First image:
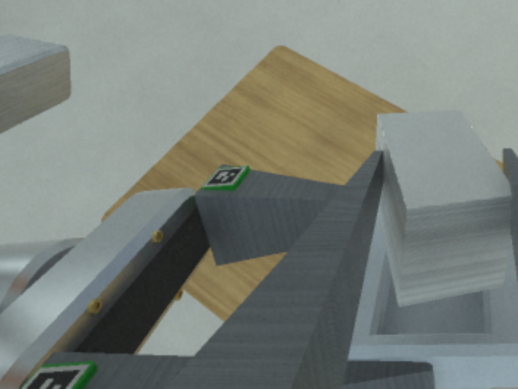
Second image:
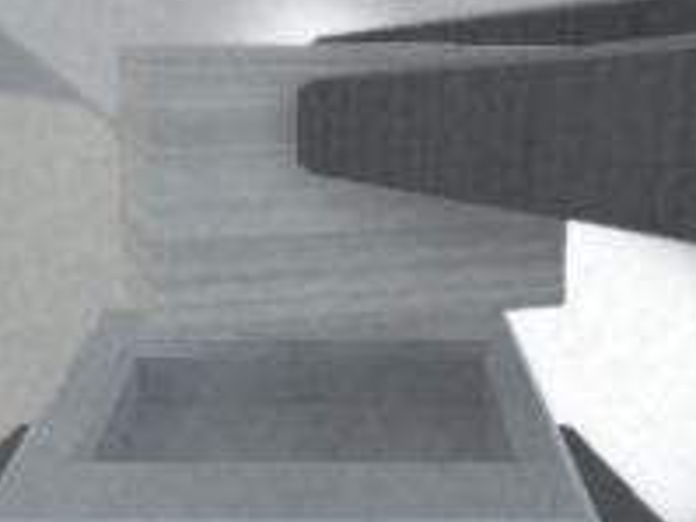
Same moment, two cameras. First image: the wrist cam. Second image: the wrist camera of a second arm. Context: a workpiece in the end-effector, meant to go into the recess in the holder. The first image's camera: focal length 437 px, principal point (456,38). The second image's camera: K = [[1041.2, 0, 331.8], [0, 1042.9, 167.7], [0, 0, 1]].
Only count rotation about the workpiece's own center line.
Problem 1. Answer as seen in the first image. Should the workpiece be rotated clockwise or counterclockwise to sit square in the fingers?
Clockwise
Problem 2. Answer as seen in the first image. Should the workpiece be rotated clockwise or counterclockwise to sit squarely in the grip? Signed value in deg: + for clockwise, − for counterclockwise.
18
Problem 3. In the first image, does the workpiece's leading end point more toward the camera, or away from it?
Away
